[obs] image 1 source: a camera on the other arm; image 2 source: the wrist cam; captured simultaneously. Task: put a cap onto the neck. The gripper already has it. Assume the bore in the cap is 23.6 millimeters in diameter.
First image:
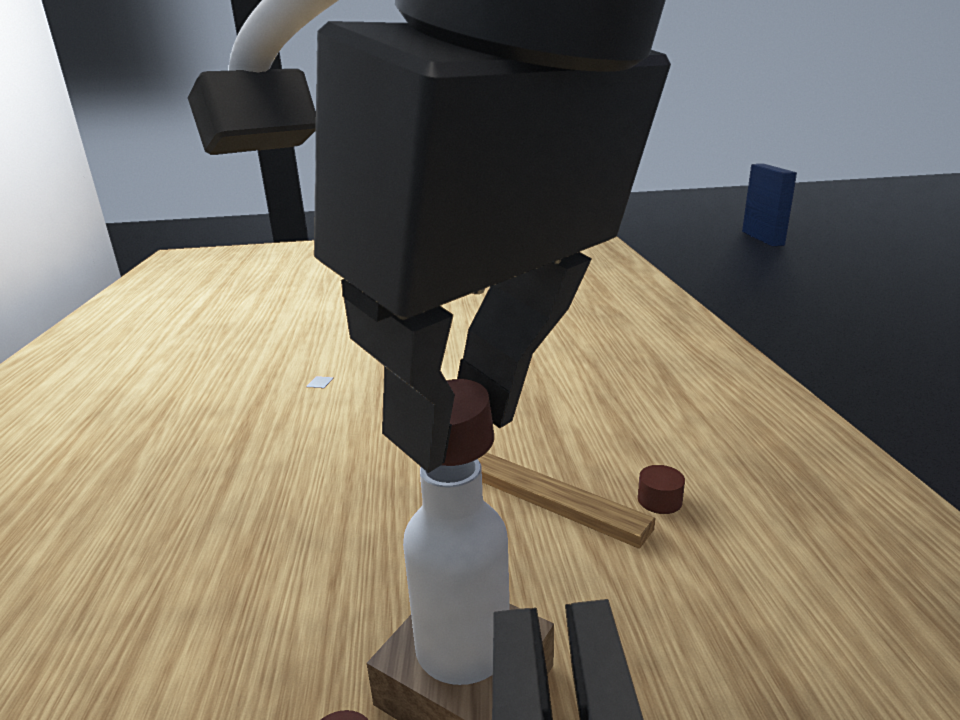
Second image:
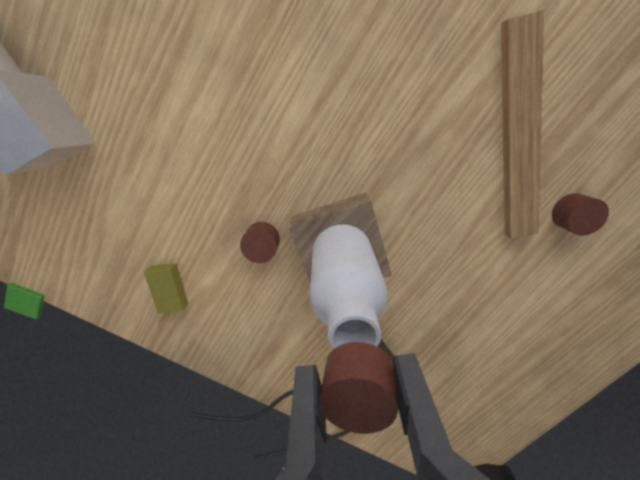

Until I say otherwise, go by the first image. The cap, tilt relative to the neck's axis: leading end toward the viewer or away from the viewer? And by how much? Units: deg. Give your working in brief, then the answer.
Leading end at [457, 440]
10 mm back along its center line: [452, 418]
If it were straight, that would be at [455, 416]
The difference has a component of 1.6 px toward the viewer
At about 1.43 px/mm, that's 1.6 / 1.43 = 1.1 mm
Its tail end leans asin(1.1 / 10) = 6° that way, so its leading end points away from the viewer
Final answer: Away, 6°
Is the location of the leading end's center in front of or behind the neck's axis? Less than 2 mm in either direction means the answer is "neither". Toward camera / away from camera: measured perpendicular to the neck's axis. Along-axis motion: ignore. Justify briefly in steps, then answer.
The first image: leading end at [457, 440], neck at [450, 467]
The second image: leading end at [359, 368], neck at [354, 337]
Let g be the gap along the axis, d the offset away from the first image's camera, and s the offset to the right in the first image
s ≈ 3.0 mm
In the first image it looks 9.2 mm out along the axis: 0.83 g + 0.56 d = 9.2
In the second image it looks 11.7 mm out along the axis: 0.64 g - 0.55 d + 0.54 s = 11.7
Solving: g = 13.1 mm, d = -3.0 mm
Final answer: In front
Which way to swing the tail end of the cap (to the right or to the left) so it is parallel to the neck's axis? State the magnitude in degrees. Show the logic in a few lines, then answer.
Leading end at [457, 440]
10 mm back along its center line: [452, 418]
If it were straight, that would be at [455, 416]
The difference has a component of 2.9 px to the left
At about 2.86 px/mm, that's 2.9 / 2.86 = 1.0 mm
Its tail end leans asin(1.0 / 10) = 6° that way, so its leading end points to the right
Final answer: Right, 6°
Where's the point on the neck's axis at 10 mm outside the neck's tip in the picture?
[448, 444]
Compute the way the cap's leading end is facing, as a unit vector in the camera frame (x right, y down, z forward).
[0.13, 0.84, 0.52]
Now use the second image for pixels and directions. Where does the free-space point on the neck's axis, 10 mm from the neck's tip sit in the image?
[357, 353]
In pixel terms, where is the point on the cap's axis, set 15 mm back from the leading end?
[358, 400]
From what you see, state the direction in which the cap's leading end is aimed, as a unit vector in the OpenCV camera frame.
[0.15, -0.40, 0.90]
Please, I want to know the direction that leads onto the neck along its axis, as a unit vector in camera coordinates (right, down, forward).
[0.00, -0.37, 0.93]
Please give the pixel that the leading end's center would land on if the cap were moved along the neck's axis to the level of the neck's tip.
[356, 345]
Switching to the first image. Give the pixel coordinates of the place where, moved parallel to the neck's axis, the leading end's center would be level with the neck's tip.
[459, 471]
